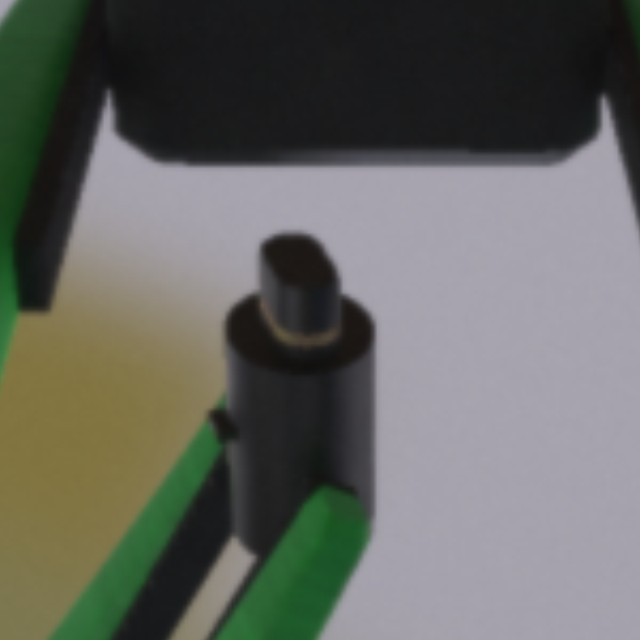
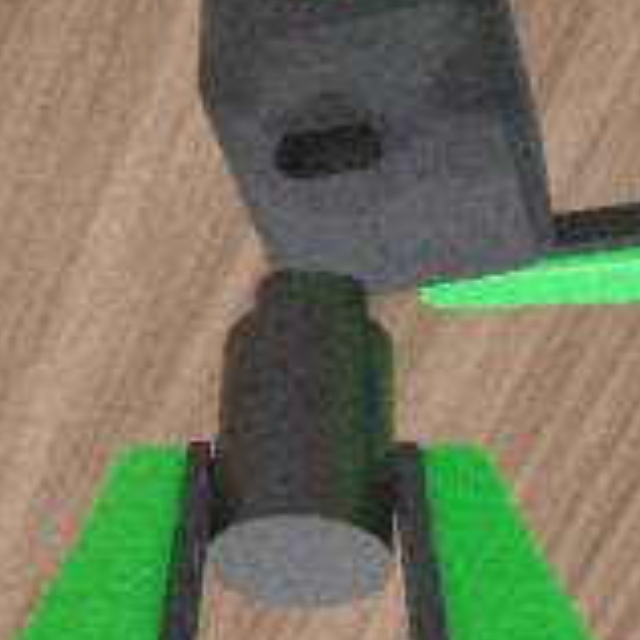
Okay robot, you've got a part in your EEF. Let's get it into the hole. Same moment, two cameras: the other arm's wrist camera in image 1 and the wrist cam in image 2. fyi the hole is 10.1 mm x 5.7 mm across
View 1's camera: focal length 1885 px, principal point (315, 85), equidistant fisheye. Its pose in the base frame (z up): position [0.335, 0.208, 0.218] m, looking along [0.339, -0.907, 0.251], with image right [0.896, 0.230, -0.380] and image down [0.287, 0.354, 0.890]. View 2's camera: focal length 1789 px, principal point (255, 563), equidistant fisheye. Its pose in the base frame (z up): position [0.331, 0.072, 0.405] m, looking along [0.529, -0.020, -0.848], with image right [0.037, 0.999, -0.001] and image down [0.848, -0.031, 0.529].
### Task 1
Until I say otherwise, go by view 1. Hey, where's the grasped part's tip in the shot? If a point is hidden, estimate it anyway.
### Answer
(298, 260)
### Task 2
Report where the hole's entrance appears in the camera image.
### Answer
(296, 77)
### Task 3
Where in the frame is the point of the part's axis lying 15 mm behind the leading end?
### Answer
(301, 411)
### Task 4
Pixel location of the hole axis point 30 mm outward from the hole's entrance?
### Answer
(299, 408)
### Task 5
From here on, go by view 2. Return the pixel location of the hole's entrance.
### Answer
(328, 152)
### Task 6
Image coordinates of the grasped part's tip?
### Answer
(312, 292)
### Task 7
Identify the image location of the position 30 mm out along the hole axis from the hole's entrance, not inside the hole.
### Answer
(331, 412)
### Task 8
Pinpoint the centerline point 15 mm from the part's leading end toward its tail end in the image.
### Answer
(305, 435)
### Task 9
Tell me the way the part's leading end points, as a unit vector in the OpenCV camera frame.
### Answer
[0.05, -0.83, 0.55]
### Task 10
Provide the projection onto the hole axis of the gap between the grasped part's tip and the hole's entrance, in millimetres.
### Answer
16.7
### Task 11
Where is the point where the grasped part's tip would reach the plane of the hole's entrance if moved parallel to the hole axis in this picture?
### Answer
(311, 155)
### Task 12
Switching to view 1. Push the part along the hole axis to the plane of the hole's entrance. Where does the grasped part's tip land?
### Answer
(297, 69)
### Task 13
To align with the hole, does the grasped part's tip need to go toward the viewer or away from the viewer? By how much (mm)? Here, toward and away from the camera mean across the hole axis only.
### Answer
1.6 mm toward
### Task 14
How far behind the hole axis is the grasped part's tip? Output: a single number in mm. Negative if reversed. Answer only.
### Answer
1.6
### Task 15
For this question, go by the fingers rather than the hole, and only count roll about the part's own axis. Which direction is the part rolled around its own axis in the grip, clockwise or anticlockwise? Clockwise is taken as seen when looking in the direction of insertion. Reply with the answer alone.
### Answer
clockwise
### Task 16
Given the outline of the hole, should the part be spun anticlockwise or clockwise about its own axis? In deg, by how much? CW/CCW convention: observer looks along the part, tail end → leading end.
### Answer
19° anticlockwise
